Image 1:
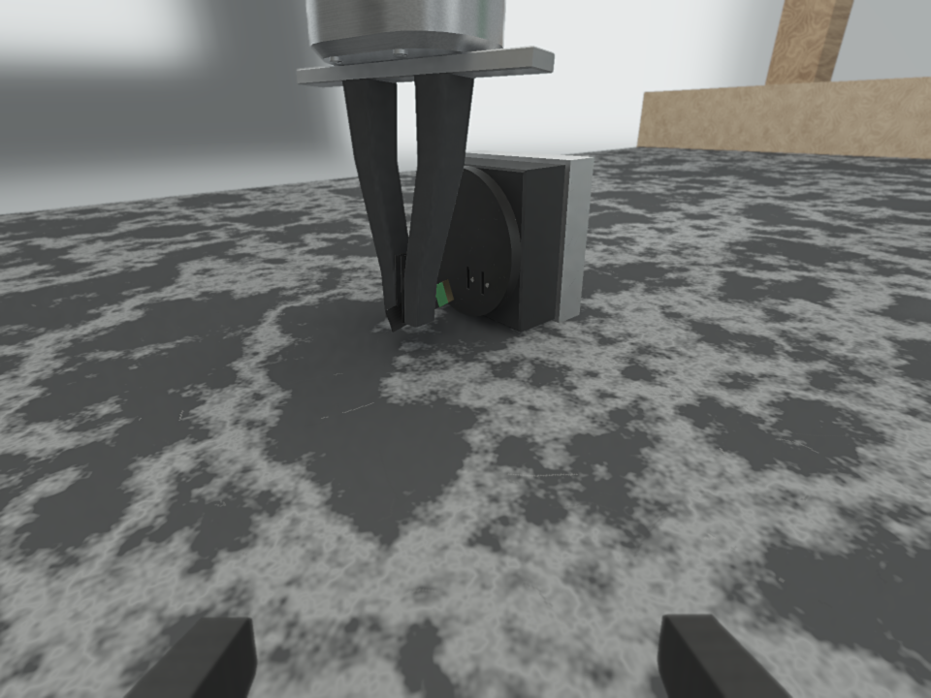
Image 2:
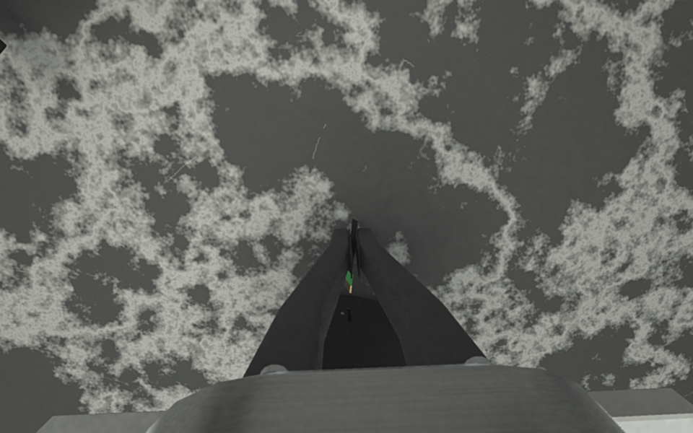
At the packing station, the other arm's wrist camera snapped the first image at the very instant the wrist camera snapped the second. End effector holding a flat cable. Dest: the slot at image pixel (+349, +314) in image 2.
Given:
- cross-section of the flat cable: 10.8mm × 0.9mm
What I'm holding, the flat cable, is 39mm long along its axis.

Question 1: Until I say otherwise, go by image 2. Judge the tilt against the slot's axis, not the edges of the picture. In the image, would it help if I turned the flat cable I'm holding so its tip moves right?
No

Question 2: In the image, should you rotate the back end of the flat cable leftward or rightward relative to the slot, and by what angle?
Rightward, 6°

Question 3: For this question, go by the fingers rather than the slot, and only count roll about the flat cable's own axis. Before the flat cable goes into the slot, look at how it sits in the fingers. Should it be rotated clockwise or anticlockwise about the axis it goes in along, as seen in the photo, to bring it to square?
It should be rotated clockwise.

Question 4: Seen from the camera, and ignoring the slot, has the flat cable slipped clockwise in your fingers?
No

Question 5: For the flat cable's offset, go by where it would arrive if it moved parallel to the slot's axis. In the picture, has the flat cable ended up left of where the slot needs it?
Yes

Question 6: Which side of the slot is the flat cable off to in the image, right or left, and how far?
Left, 3.9 mm

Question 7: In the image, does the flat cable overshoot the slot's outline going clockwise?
No.

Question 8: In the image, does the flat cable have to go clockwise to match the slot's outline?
Yes.

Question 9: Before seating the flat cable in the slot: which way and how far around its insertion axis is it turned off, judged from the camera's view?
counterclockwise 11°

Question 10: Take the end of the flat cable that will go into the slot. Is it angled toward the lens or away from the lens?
Toward the lens

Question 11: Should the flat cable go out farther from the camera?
No

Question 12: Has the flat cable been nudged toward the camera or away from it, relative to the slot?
Away from it
